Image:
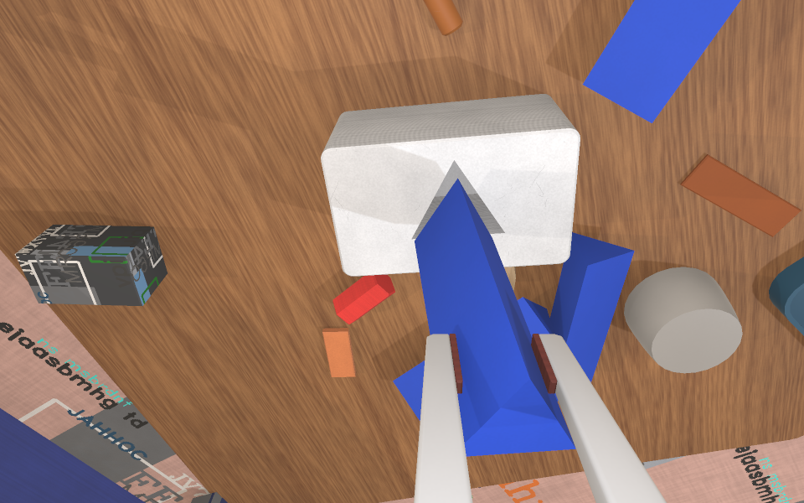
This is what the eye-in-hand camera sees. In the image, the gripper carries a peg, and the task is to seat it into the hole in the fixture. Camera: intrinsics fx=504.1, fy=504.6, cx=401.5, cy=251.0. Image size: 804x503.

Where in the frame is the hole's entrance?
(456, 212)
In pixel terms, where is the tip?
(454, 220)
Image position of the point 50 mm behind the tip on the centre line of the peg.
(480, 305)
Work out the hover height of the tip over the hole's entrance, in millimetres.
7.8 mm
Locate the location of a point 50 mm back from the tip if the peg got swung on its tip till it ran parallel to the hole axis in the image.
(463, 299)
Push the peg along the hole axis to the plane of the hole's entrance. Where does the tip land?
(453, 210)
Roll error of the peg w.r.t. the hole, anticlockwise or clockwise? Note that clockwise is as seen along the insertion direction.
Clockwise
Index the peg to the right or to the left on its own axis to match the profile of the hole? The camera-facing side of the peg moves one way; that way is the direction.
Left
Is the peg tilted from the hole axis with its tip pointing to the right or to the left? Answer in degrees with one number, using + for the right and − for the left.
-5.9
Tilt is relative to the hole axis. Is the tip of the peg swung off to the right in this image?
No.
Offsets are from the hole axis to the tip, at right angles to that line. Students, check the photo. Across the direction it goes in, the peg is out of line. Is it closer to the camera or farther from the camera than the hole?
Closer
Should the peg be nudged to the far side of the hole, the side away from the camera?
Yes
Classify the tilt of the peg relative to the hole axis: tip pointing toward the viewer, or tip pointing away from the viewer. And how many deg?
Toward, 4.0°
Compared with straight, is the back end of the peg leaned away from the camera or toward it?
Away from the camera
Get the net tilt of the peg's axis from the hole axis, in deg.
7.1°
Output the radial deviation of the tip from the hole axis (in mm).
1.3 mm
